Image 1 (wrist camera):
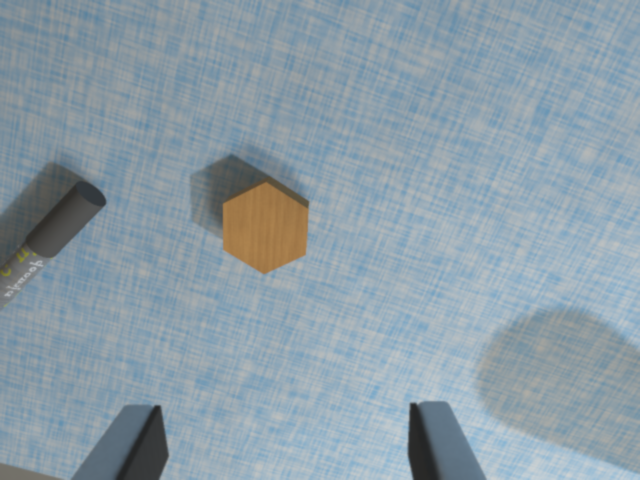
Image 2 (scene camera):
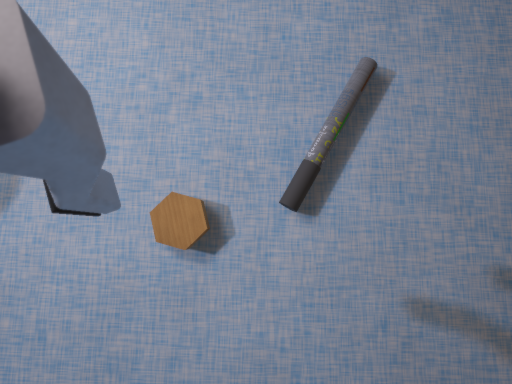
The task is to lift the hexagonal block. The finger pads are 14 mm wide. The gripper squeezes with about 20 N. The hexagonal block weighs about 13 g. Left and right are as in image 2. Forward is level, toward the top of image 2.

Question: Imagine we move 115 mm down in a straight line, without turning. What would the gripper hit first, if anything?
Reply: Nothing
